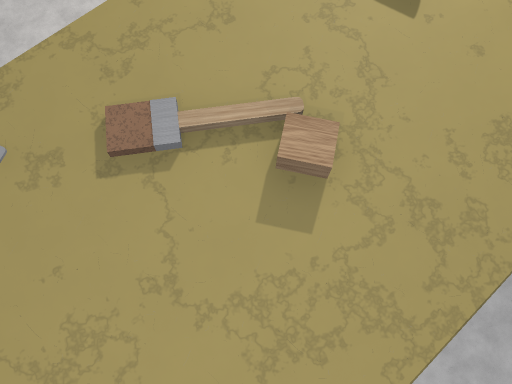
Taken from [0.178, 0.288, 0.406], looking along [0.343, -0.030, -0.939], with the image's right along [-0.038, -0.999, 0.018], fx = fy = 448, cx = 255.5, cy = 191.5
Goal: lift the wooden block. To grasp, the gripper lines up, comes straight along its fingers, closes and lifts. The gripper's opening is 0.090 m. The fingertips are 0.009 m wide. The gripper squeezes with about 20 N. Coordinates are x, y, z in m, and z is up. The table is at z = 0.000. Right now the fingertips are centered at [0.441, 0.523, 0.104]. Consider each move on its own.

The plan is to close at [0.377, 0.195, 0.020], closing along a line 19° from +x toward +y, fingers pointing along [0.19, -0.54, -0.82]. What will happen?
It slips out of the fingers as they lift.

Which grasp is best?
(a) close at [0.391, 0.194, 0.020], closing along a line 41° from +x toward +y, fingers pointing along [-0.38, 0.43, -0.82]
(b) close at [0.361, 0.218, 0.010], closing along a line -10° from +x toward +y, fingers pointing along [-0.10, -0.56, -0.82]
(b)

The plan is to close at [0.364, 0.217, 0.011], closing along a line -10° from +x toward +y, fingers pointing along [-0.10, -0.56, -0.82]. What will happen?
It's held firmly, and lifts cleanly.

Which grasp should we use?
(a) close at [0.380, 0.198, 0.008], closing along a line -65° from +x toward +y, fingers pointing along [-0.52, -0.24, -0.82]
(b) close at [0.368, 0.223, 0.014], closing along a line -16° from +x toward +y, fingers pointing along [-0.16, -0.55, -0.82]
(b)

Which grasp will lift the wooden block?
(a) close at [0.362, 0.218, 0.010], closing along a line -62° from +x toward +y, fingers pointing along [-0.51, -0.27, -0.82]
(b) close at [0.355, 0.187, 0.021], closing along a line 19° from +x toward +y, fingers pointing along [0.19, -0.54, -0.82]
(a)

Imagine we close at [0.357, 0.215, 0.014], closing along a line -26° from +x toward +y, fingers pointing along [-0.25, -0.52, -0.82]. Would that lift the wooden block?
Yes.

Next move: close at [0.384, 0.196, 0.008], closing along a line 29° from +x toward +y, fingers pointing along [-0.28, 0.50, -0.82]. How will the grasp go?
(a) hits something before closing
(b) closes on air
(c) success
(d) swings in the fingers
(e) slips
e

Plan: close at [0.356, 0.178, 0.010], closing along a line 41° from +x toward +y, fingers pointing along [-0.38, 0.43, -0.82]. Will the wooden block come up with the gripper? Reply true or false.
false
